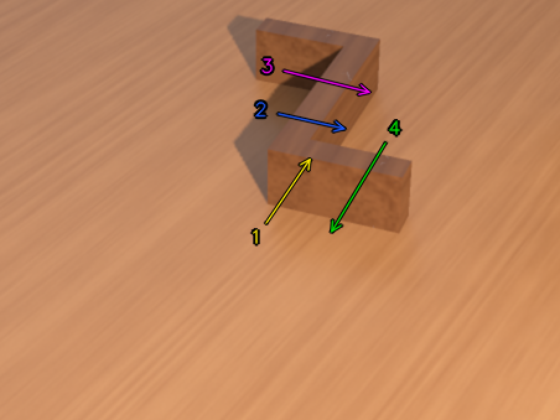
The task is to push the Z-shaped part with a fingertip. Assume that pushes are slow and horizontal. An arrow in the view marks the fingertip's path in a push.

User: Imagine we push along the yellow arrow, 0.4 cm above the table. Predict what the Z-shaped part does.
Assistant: It slides along with almost no turn.
